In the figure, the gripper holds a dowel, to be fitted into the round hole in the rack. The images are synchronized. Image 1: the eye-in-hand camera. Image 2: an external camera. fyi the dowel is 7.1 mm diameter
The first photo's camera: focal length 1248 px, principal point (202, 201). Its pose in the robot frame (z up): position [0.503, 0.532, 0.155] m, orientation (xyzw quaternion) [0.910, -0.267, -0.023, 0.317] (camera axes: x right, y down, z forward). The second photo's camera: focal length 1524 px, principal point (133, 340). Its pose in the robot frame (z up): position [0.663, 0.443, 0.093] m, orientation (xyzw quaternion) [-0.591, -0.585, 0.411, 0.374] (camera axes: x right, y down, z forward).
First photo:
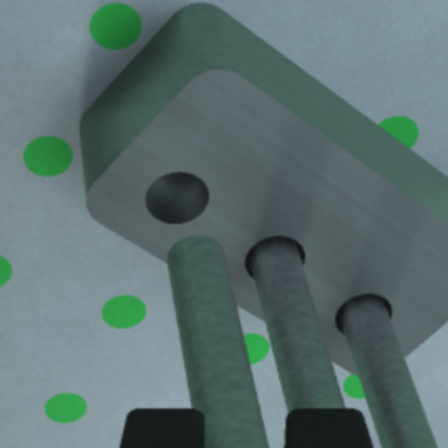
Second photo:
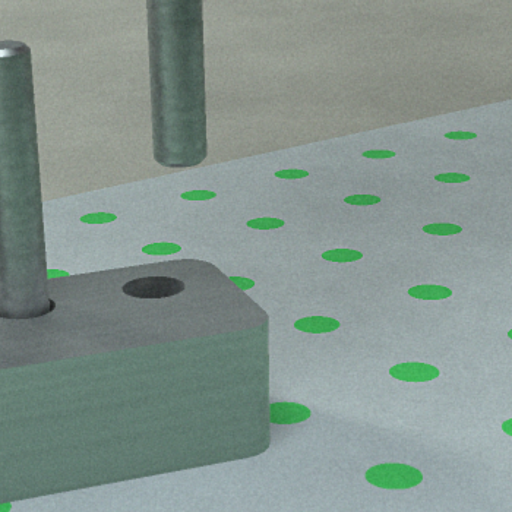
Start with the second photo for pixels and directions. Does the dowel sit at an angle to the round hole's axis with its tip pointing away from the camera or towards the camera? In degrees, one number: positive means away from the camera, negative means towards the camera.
0
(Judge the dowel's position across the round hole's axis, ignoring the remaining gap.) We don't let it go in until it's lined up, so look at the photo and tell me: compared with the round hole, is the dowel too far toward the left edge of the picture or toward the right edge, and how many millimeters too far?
Toward the right edge, 4.3 mm
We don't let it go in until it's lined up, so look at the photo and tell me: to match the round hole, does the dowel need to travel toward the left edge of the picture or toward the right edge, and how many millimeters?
Toward the left edge, 4.3 mm
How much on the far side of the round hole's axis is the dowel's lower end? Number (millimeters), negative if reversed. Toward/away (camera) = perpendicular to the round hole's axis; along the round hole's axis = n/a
-2.8
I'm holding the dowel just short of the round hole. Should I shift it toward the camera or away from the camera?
I should shift it away from the camera.
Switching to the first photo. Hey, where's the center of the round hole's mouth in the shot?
(177, 198)
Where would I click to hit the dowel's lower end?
(195, 254)
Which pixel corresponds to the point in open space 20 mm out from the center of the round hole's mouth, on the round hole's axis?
(195, 293)
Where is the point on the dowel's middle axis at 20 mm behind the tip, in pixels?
(217, 368)
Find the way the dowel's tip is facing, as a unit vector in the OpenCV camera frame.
[-0.13, -0.59, 0.80]
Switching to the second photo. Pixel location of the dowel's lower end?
(180, 161)
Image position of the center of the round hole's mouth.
(153, 287)
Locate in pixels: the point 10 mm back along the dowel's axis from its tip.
(177, 87)
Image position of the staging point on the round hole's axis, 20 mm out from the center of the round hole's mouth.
(147, 147)
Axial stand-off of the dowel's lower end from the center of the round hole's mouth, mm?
18.6 mm
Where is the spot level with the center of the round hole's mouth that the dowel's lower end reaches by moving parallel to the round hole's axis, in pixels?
(185, 293)
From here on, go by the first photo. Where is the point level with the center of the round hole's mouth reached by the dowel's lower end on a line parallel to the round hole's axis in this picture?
(178, 167)
